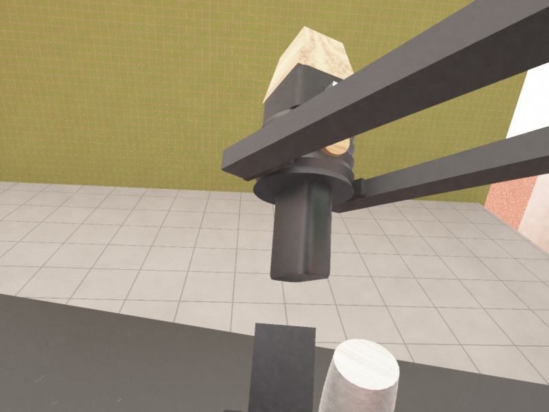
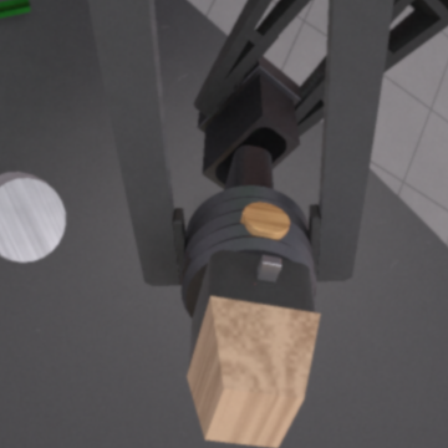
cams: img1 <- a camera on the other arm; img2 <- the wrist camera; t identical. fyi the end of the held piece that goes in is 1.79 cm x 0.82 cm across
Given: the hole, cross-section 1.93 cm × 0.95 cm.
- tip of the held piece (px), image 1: (297, 278)
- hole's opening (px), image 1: (285, 325)
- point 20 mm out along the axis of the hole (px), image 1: (291, 238)
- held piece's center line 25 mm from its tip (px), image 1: (303, 178)
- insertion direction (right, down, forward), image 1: [-0.08, 0.95, -0.30]
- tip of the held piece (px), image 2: (245, 178)
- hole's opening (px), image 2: (250, 159)
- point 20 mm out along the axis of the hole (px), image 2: (252, 210)
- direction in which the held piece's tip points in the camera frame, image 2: [-0.03, -0.66, 0.75]
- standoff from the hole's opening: 10.5 mm
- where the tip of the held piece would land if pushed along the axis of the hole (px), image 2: (245, 152)
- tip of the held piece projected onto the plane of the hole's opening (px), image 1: (295, 326)

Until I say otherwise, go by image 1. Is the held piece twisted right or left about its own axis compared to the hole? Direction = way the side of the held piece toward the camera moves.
right

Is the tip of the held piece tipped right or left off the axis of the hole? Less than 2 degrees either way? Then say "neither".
neither

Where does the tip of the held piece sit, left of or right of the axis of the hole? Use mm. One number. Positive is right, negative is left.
2.2

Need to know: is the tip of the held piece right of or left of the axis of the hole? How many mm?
2.2 mm right

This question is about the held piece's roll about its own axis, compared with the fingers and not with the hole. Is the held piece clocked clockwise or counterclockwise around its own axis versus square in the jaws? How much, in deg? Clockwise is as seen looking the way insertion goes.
15 degrees clockwise

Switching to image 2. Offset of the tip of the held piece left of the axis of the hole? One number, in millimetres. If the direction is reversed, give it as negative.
1.2

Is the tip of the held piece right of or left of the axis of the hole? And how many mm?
1.2 mm left
